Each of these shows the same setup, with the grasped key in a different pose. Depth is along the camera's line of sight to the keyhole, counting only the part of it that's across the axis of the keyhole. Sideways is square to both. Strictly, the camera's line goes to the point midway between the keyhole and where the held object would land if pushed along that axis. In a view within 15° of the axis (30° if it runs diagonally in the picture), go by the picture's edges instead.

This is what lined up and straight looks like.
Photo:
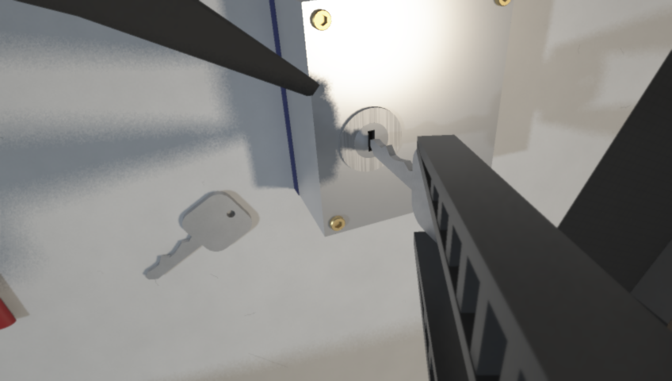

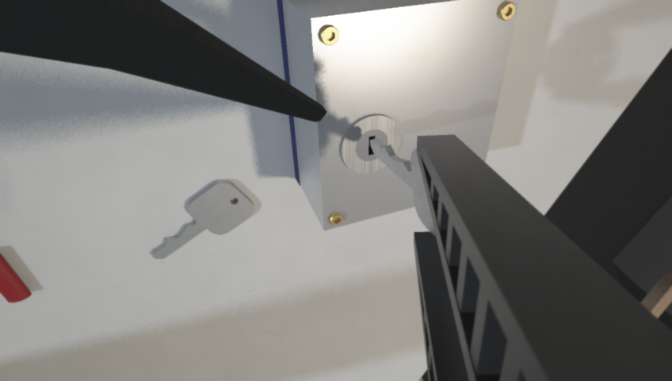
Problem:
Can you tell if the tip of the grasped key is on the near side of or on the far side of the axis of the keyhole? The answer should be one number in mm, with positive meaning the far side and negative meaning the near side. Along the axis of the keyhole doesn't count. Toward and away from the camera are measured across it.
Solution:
-6
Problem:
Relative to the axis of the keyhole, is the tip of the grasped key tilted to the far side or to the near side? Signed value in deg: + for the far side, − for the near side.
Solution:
4
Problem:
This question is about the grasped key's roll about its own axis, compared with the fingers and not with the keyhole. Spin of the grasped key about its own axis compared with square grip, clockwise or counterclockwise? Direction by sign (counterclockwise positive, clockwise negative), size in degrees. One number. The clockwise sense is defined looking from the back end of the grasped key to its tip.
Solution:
6
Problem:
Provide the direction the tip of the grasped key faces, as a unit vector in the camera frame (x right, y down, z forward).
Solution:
[-0.35, -0.45, 0.82]
